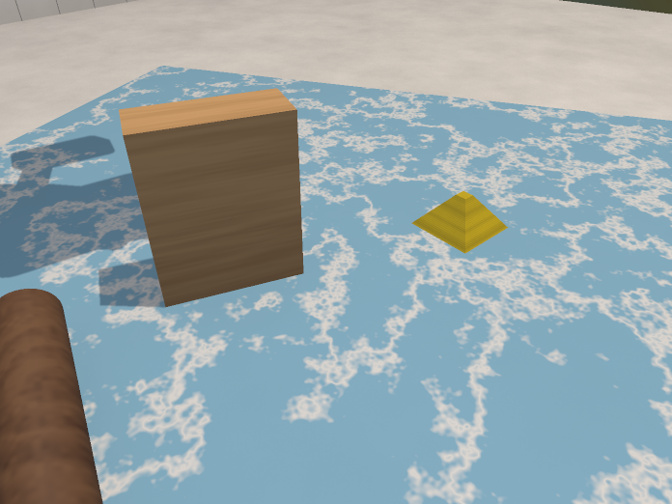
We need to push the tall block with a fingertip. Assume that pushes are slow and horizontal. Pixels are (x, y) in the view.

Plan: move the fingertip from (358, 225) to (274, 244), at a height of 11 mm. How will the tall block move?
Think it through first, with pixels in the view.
In the view, it goes mostly left.
The center of mass is at (220, 199). Projected to the push's height, it's at (227, 252).
The push's line passes through the center of mass.
Pushing left, through the center of mass, slides it with almost no turn.
Answer: It slides along with almost no turn.
